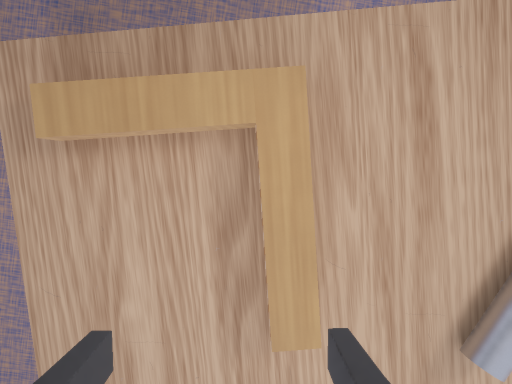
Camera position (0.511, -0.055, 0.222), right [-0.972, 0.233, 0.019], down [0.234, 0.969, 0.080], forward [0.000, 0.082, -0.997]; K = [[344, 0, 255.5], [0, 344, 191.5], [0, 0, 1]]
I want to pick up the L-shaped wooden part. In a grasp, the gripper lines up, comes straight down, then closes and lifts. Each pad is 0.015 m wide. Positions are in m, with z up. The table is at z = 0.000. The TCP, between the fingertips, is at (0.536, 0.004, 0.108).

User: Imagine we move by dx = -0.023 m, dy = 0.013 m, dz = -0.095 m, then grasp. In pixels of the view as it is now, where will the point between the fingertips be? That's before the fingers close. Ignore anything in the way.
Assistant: (274, 279)

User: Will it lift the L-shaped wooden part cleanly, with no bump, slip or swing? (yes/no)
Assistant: yes
